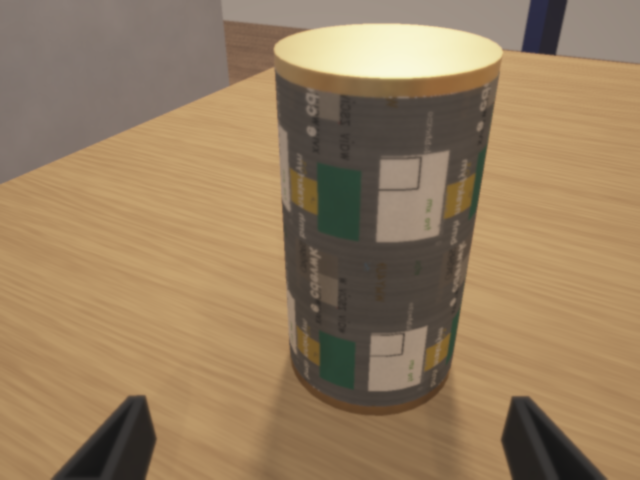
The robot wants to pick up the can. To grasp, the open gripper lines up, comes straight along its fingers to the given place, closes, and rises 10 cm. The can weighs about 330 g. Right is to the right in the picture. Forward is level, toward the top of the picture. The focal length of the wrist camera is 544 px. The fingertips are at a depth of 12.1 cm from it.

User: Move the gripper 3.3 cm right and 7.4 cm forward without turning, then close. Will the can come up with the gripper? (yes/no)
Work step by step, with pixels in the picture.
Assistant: Open fingertips: (306, 239) and (540, 238)
Their height above the table: 6.1 cm
Way in: a finger hits the can at (303, 237).
Answer: no
